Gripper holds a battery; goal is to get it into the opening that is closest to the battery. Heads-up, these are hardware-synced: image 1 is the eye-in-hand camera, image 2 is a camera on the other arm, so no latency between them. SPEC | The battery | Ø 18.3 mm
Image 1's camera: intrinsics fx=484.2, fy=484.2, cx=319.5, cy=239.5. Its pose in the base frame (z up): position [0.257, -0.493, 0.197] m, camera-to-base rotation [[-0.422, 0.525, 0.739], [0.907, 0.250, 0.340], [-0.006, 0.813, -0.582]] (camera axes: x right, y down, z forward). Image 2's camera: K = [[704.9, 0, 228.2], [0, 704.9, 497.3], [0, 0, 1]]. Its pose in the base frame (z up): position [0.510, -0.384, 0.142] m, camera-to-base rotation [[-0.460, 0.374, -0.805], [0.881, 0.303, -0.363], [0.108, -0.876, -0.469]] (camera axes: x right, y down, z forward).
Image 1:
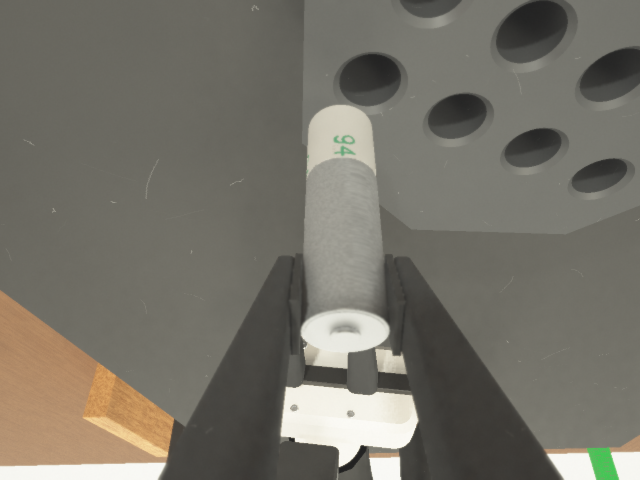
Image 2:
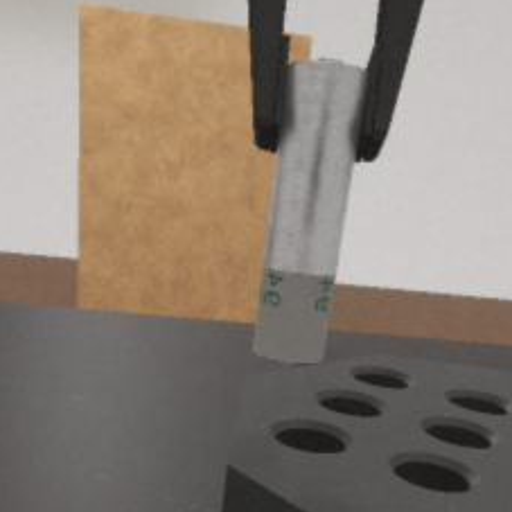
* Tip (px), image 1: [340, 130]
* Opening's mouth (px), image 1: [370, 85]
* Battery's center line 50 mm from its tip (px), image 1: [343, 273]
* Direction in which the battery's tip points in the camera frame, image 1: [0.01, -0.78, 0.63]
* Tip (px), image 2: [287, 355]
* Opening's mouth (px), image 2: [311, 435]
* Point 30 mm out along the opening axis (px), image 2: [331, 327]
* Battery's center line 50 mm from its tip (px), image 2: [317, 142]
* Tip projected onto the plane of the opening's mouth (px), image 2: [276, 430]
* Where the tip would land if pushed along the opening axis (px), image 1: [338, 84]
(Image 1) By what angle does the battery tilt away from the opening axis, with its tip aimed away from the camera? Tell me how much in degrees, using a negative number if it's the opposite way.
+4
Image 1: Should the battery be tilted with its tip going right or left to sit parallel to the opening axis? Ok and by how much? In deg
0°
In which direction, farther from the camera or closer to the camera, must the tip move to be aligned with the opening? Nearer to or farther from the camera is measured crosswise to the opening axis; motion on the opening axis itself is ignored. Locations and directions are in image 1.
Farther
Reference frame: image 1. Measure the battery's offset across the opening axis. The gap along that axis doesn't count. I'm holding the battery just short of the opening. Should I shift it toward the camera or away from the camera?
I should shift it away from the camera.
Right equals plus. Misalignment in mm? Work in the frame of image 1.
-9.8 mm
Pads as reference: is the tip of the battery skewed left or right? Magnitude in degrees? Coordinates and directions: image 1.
0°
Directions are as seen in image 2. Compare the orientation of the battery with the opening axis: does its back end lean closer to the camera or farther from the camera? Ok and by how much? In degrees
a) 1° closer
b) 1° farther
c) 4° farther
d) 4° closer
c
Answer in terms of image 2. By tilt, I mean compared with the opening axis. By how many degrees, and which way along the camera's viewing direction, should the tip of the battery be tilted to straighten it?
4° away from the camera
